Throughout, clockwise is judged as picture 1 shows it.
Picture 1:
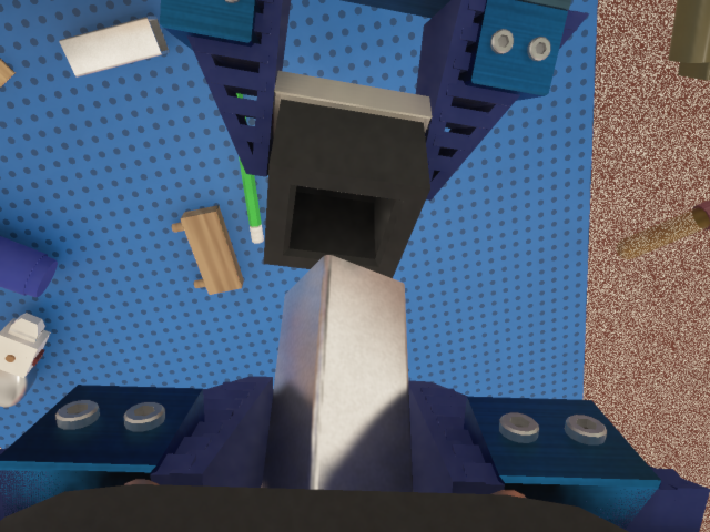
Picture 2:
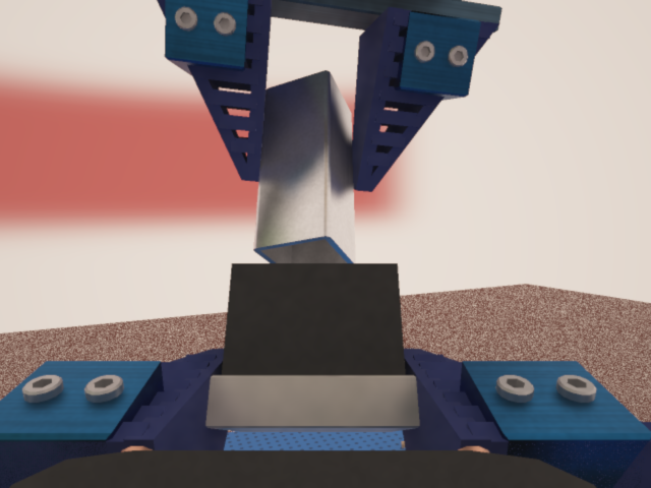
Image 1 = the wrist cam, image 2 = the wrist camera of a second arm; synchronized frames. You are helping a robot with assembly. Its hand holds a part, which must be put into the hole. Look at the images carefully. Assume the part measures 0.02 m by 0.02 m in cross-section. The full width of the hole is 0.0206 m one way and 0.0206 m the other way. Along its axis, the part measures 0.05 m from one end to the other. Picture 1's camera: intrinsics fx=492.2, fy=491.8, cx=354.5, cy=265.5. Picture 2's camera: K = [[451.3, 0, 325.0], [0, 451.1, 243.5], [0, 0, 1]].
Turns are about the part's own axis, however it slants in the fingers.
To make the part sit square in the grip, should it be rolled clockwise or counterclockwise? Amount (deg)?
counterclockwise, 31°

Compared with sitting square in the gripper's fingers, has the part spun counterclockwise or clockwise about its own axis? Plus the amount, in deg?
clockwise, 31°
